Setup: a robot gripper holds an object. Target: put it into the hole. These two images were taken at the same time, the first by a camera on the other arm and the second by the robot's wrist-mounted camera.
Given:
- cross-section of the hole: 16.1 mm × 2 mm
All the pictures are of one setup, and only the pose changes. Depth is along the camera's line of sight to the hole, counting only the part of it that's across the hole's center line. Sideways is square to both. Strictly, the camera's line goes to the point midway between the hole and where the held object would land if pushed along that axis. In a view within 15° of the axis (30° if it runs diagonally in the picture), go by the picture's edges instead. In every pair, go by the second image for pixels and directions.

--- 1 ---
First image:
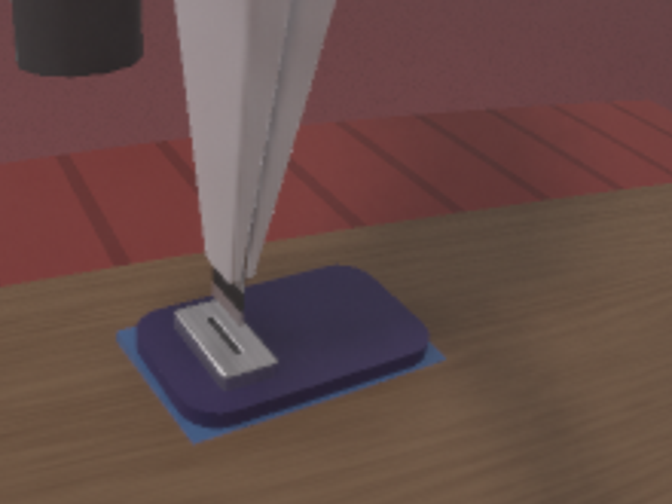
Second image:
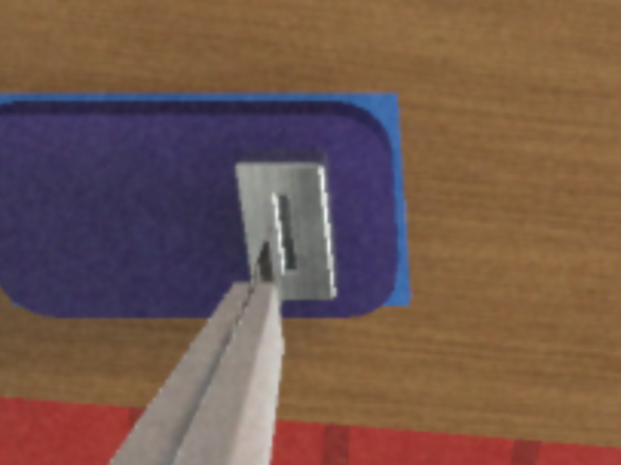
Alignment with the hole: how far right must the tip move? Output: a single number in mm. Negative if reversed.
0.0
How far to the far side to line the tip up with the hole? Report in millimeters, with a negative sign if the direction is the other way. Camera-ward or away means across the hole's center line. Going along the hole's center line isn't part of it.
0.0
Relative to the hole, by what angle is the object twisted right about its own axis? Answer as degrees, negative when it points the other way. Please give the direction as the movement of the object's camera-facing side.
0
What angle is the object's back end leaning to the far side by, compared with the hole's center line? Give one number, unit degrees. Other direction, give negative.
0
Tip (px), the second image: (276, 263)
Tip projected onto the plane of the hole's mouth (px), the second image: (286, 235)

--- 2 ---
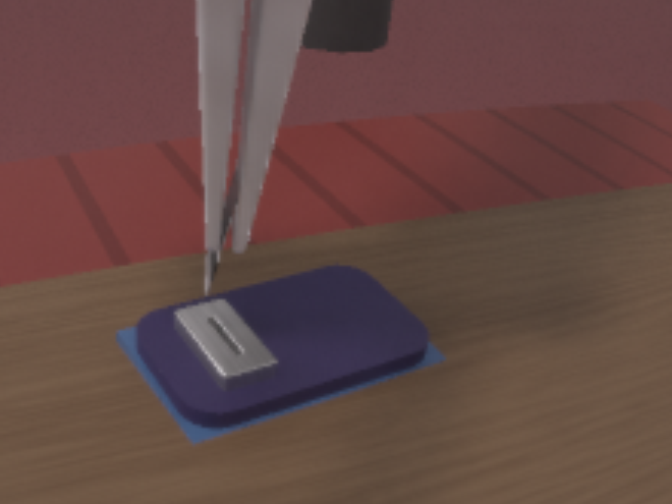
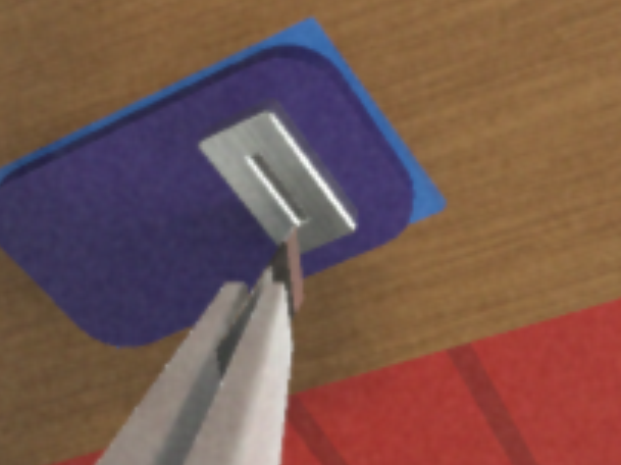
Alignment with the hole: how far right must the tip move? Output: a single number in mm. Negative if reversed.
-6.4
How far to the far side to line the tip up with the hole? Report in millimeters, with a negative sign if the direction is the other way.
-3.3
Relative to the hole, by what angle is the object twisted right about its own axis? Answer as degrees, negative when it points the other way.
27
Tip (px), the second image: (298, 263)
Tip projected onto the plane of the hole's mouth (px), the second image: (310, 212)

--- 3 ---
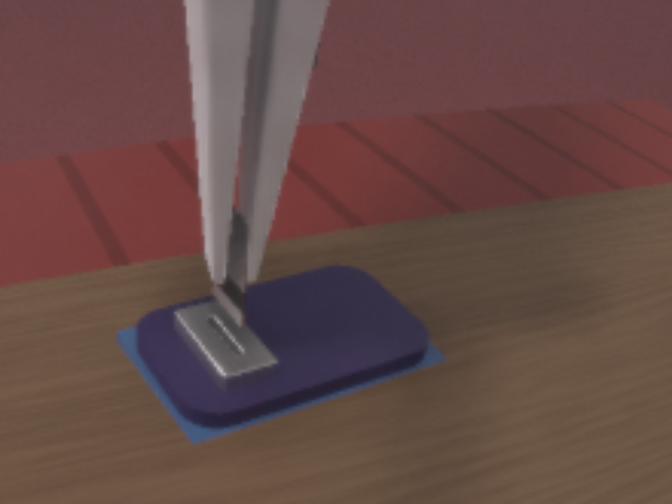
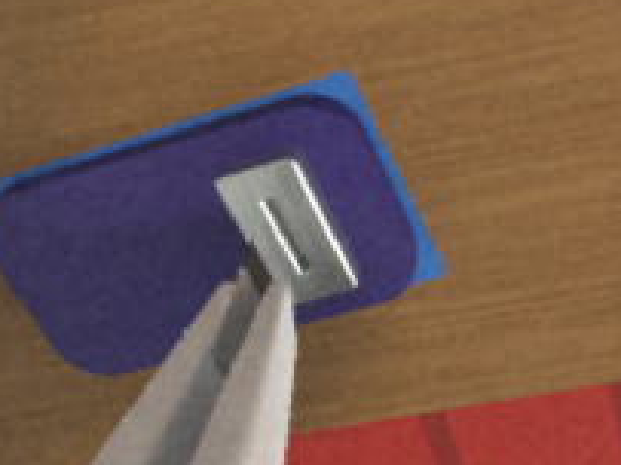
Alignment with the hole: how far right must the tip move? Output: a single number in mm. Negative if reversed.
0.4
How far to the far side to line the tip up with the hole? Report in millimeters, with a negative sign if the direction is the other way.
0.5
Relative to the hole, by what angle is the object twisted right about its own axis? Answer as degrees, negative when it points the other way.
0
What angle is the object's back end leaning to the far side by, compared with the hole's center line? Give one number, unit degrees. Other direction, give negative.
-1
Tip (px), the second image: (275, 263)
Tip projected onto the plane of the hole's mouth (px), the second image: (285, 234)
